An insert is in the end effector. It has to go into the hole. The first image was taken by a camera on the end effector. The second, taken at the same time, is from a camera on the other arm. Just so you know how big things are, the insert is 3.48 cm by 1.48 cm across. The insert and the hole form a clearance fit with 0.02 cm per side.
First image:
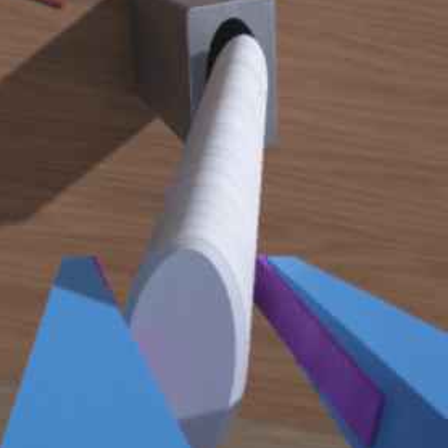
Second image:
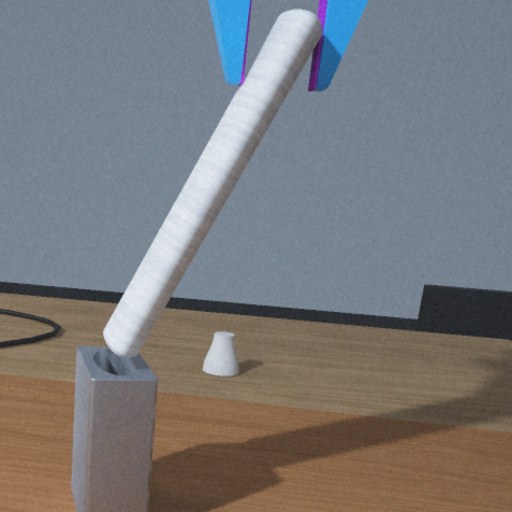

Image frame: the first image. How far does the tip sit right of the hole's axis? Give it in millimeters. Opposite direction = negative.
-1

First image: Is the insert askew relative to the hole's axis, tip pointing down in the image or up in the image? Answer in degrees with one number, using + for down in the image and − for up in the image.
0.3

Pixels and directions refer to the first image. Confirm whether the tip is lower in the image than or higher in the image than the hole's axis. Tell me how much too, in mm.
Lower, 3 mm

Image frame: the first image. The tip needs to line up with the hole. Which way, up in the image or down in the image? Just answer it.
Up

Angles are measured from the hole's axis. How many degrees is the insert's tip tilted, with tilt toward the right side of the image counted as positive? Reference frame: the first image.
25.5°

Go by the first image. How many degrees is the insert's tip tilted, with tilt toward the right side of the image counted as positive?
25.5°

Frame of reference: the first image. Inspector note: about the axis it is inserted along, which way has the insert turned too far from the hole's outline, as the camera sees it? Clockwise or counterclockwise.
clockwise

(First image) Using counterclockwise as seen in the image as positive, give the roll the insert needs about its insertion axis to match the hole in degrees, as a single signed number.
9.6

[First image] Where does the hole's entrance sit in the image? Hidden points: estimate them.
[233, 79]

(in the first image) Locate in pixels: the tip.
[236, 97]

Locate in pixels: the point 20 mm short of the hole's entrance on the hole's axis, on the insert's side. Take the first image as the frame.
[266, 101]

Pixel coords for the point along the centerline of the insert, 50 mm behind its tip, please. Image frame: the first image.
[222, 160]

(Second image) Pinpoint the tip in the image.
[119, 344]

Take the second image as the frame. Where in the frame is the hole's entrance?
[114, 361]

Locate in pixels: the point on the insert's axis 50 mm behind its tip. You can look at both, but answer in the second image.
[187, 223]

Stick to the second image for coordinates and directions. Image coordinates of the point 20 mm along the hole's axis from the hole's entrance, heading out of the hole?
[118, 308]

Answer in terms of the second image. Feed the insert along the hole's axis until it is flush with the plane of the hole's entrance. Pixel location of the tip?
[118, 359]

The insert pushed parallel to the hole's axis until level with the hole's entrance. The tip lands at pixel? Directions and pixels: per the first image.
[227, 90]

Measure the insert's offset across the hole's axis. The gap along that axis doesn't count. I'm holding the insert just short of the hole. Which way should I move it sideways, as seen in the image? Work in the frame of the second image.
Left.

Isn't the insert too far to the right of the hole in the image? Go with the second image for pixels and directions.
Yes
